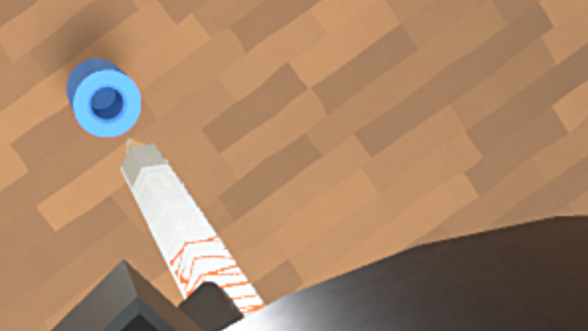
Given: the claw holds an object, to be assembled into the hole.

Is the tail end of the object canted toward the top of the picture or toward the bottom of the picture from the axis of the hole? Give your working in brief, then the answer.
Leading end at x=129, y=140
50 mm back along its center line: x=169, y=207
If it were straight, that would be at x=166, y=194
The difference has a component of 14.0 px toward the bottom of the picture
At about 5.17 px/mm, that's 14.0 / 5.17 = 2.7 mm
Its tail end leans asin(2.7 / 50) = 3° that way, so its leading end points toward the top of the picture
Answer: down

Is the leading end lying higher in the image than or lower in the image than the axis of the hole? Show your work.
Leading end at x=129, y=140, hole at x=107, y=103
Gap along the axis ≈ 78.4 mm
Pushed straight in, it lands at x=95, y=92
Its miss has a component of 11.7 px toward the top of the picture
Scale that way ≈ 3.05 px/mm
Offset = 11.7 / 3.05 = 3.8 mm
Answer: higher
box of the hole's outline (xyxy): [90, 87, 124, 120]
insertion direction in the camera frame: [-0.06, -0.17, 0.98]
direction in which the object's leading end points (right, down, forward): [-0.07, -0.23, 0.97]
